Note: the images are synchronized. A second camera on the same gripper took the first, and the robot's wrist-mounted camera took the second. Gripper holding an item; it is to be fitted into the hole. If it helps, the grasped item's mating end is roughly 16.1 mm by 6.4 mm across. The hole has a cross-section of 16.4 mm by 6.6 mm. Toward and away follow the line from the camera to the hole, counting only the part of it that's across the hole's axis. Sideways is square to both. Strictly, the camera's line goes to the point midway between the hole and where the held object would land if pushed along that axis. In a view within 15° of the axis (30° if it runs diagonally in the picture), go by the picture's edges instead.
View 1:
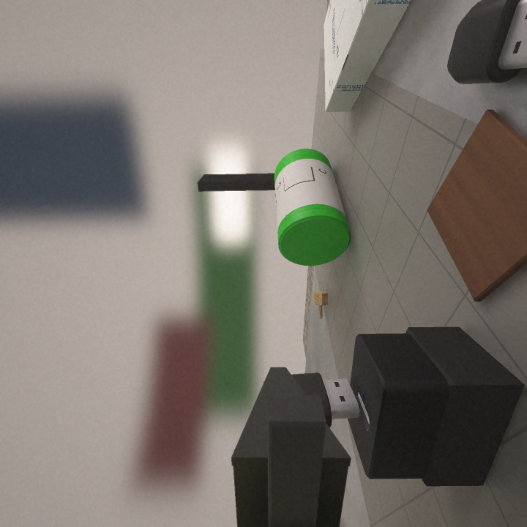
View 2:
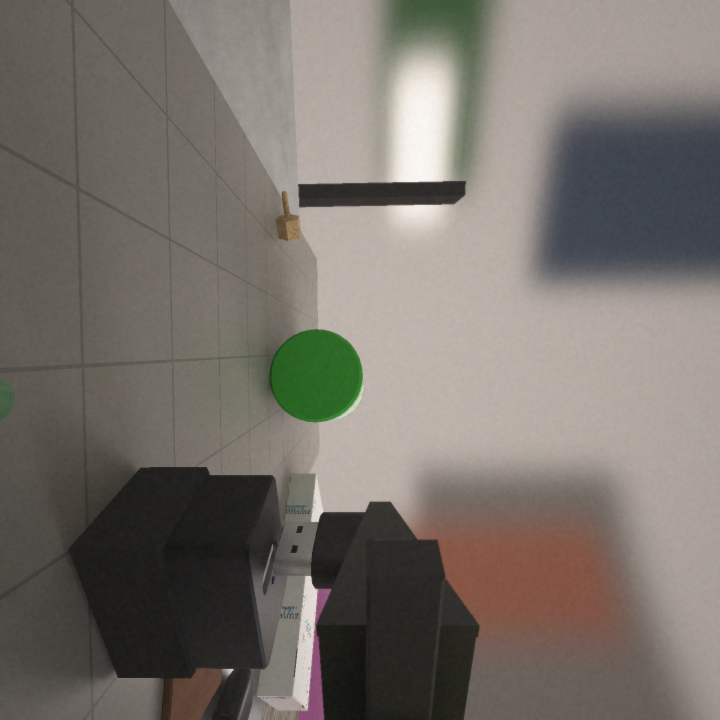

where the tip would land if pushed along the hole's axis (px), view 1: (356,396)
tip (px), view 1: (352,396)
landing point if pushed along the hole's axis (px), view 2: (274,547)
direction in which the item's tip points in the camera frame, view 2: [-1.00, 0.02, 0.07]
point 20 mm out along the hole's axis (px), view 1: (308,408)
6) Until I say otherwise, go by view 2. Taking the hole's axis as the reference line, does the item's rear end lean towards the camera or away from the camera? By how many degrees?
2.8 degrees towards
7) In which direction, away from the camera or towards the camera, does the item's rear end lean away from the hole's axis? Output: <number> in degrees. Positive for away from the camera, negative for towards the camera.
-2.8
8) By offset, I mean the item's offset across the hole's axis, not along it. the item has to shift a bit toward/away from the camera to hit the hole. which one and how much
toward, 3 mm
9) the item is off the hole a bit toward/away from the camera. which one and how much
away, 3 mm
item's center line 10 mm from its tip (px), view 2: (314,547)
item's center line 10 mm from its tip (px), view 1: (327,398)
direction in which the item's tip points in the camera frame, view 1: [1.00, -0.06, 0.02]
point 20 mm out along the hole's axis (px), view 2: (341,564)
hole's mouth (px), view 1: (361,407)
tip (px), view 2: (280,547)
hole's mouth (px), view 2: (270,564)
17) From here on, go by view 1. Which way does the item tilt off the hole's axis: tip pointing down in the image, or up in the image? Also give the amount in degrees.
2.9 degrees up
